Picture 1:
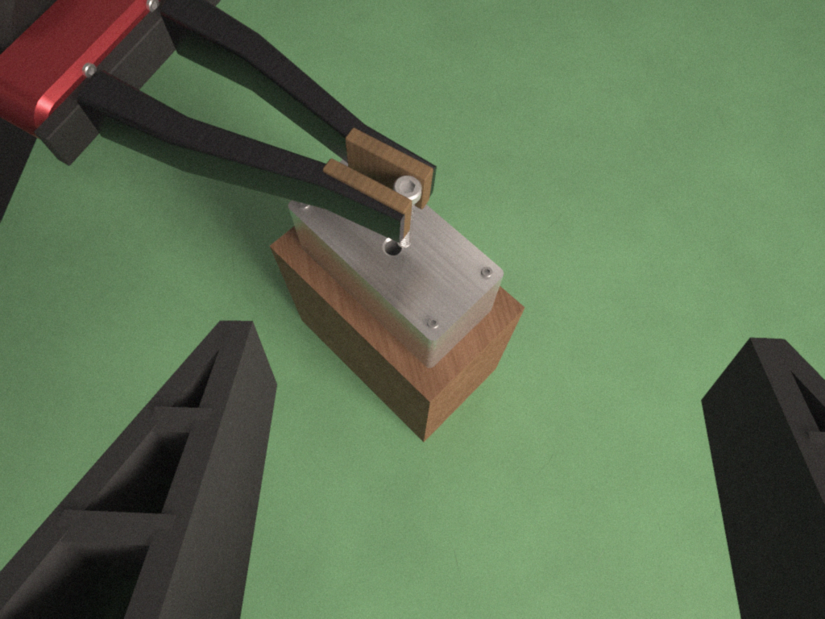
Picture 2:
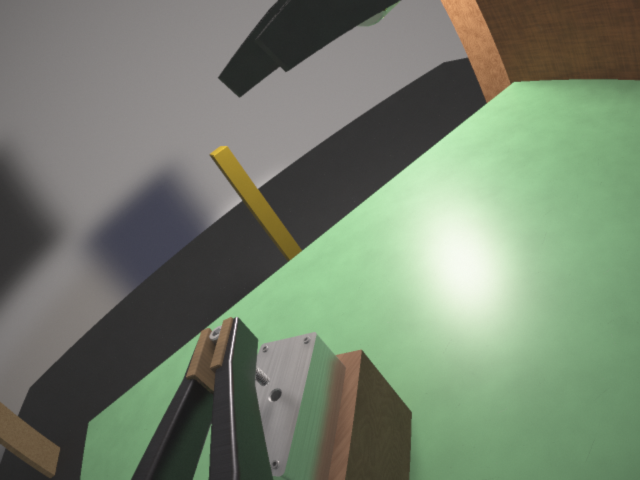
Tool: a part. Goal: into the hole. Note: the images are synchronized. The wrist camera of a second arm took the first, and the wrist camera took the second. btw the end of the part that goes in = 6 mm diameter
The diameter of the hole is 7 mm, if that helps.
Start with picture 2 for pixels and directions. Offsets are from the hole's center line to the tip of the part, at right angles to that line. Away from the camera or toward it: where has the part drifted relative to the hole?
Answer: Away from it
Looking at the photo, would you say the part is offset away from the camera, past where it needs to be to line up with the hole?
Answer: Yes
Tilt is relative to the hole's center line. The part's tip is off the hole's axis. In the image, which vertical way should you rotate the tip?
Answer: Up
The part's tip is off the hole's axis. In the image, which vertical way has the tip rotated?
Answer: Down
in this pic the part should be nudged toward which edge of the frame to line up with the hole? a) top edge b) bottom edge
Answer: b
